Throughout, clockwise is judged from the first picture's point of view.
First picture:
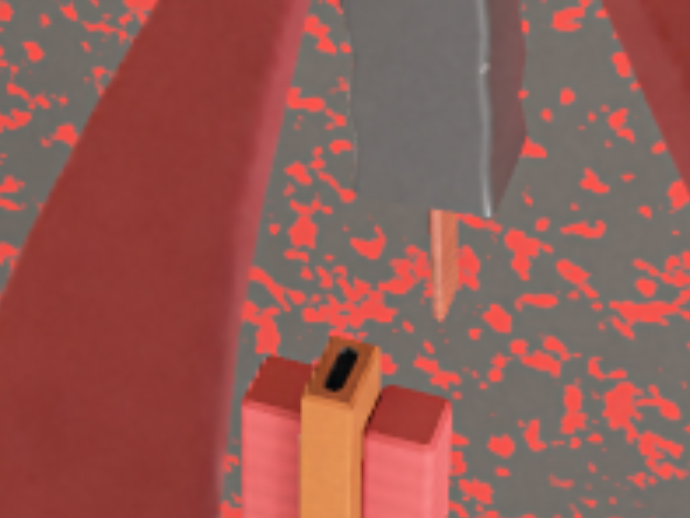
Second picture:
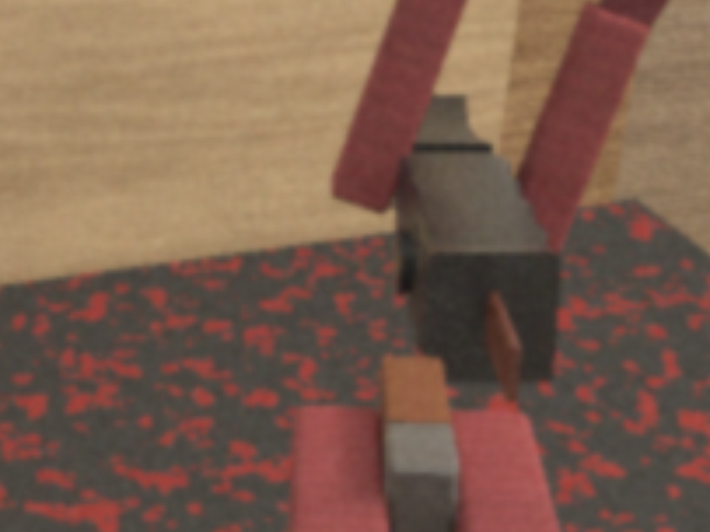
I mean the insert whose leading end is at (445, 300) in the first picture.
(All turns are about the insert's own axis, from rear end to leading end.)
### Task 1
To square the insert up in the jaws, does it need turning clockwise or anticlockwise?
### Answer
anticlockwise
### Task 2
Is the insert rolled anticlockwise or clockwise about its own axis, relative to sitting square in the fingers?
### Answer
clockwise
